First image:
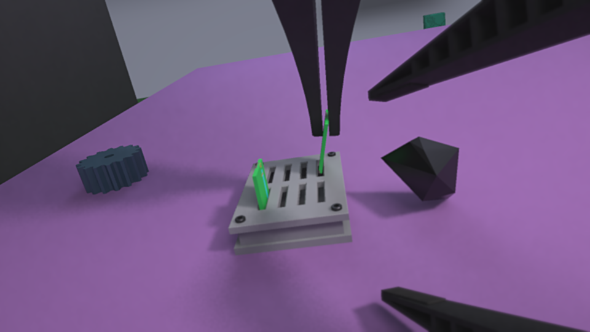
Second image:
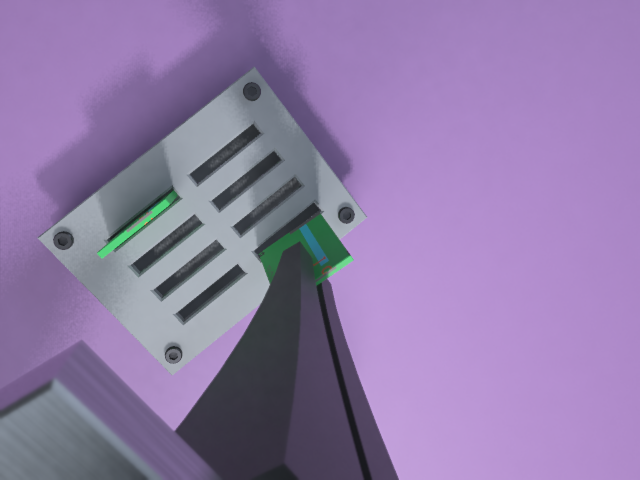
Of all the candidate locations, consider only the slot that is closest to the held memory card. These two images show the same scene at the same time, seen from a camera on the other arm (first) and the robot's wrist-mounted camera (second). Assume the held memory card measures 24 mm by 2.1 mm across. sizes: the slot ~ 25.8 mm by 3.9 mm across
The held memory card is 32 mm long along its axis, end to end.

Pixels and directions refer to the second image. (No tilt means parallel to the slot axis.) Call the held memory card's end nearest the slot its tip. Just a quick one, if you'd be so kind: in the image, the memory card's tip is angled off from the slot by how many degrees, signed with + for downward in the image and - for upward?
-15°
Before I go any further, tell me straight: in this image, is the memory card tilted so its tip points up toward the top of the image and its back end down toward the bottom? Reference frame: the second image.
Yes
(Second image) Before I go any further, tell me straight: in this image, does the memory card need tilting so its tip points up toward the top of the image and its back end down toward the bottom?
No
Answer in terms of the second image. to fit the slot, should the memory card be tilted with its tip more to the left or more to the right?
right
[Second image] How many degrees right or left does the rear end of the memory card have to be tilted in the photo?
5° left.
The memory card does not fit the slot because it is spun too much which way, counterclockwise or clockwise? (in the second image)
clockwise
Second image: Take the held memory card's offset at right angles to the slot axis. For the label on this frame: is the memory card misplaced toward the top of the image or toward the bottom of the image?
Bottom
